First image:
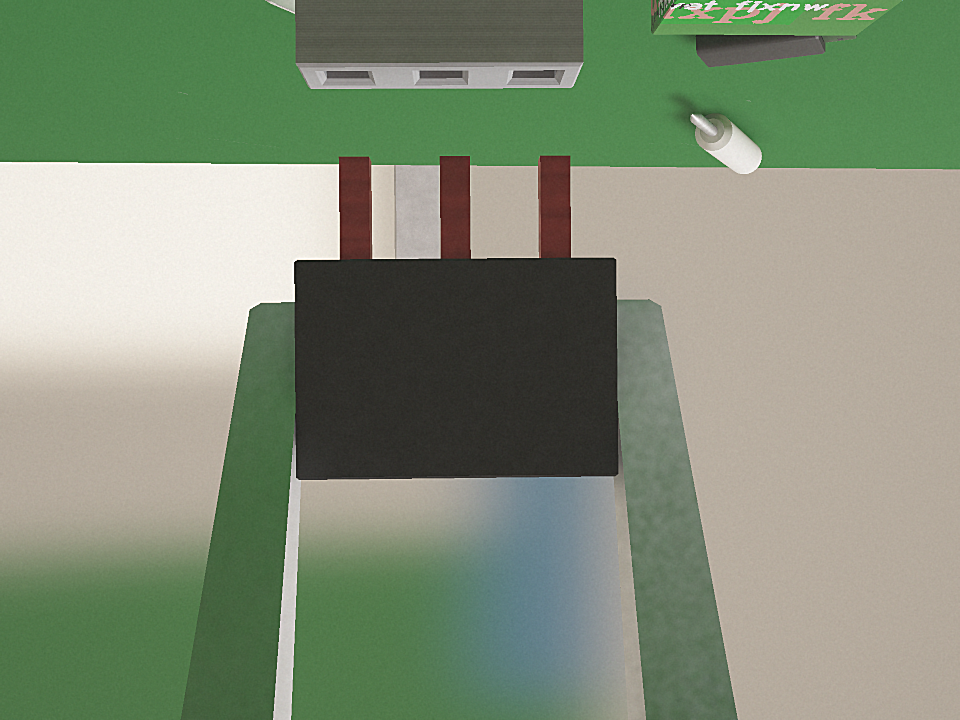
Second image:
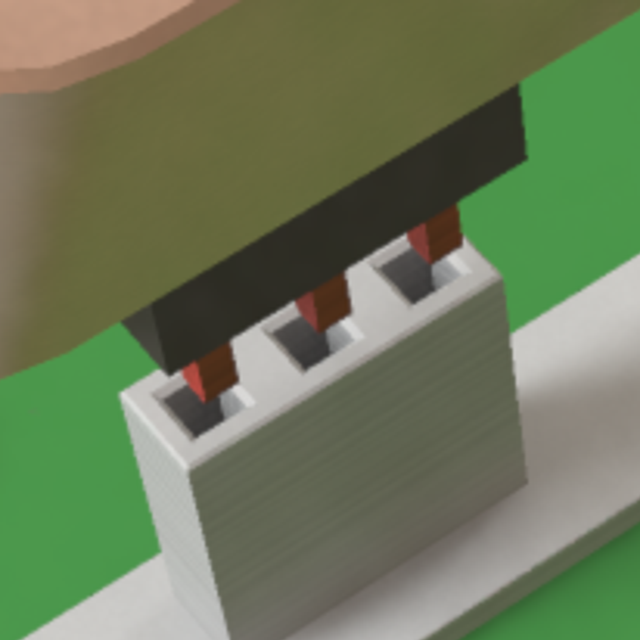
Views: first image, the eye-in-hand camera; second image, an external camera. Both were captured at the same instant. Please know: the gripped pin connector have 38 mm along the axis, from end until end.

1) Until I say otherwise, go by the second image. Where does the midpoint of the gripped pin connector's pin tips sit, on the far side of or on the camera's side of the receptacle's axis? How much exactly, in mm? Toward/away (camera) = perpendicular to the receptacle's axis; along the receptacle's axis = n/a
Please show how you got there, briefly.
The second image: leading end at (324,311), receptacle at (312,332)
The first image: leading end at (454,158), receptacle at (440,78)
Let g be the gap along the axis, d the offset away from the second image's camera, and s the offset to the right in the second image
s ≈ 1.4 mm
In the second image it looks 1.6 mm out along the axis: 0.6 g + 0.8 d = 1.6
In the first image it looks 9.4 mm out along the axis: 0.97 g + 0.23 d - 0.11 s = 9.4
Solving: g = 11.4 mm, d = -6.6 mm
Final answer: 6.6 mm to the camera's side
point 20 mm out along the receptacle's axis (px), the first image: (442,235)
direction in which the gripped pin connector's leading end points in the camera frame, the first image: [-0.01, -1.00, 0.00]
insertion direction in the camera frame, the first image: [-0.01, -1.00, 0.00]
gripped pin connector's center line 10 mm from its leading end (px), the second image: (311,240)
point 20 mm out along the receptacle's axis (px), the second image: (285,194)
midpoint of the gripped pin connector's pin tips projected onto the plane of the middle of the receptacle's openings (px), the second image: (339,387)
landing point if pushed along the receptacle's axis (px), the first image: (453,63)
